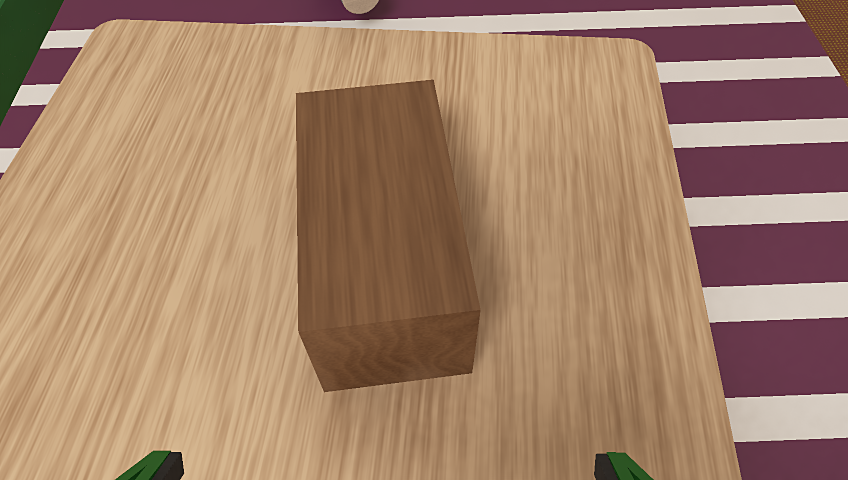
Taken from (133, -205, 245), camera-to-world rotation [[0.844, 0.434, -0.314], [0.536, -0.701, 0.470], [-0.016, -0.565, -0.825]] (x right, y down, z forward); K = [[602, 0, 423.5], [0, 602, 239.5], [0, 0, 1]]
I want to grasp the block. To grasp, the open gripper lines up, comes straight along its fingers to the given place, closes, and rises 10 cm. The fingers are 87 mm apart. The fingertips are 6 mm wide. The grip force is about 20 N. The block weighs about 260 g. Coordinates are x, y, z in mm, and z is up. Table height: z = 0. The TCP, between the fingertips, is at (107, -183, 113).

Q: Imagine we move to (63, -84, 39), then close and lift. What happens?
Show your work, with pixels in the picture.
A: Open fingertips: (341, 241) and (552, 240)
Their height above the table: 39 mm
Way in: a finger hits the block at (315, 271).
Answer: A finger hits the block on the way in.
